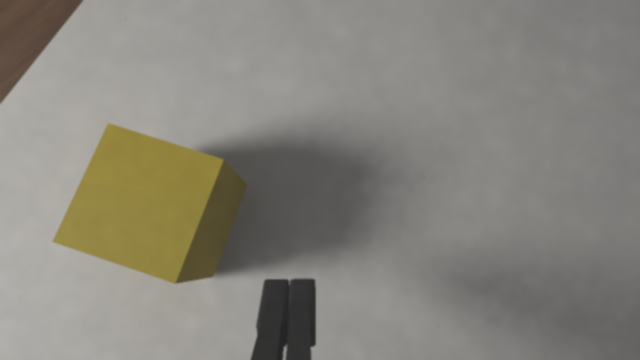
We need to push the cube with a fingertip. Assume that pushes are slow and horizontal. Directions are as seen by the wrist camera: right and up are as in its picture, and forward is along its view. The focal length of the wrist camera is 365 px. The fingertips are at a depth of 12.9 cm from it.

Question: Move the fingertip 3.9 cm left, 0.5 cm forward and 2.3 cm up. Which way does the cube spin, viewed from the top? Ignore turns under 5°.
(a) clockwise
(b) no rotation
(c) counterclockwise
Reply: b

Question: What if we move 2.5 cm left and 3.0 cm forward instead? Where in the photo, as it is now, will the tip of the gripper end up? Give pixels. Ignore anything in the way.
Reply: [238, 268]

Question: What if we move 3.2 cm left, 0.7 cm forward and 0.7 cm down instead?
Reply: [205, 303]

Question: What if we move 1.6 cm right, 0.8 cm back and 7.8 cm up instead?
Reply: [336, 62]

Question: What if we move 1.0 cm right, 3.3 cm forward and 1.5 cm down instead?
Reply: [319, 302]

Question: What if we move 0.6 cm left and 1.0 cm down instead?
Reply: [271, 319]
